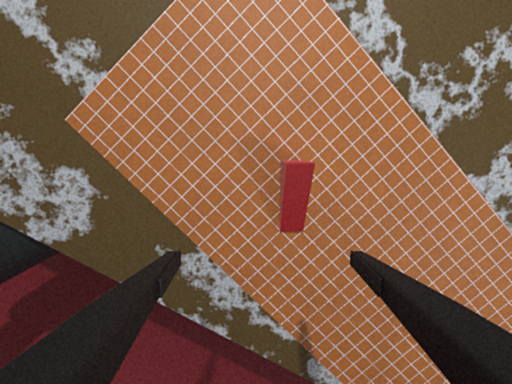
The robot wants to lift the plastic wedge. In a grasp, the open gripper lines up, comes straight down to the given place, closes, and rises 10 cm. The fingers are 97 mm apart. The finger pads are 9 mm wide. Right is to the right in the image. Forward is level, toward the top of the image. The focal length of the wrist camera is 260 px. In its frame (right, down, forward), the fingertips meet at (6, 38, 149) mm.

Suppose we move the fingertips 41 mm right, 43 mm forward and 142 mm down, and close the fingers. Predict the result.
It's held firmly, and lifts cleanly.
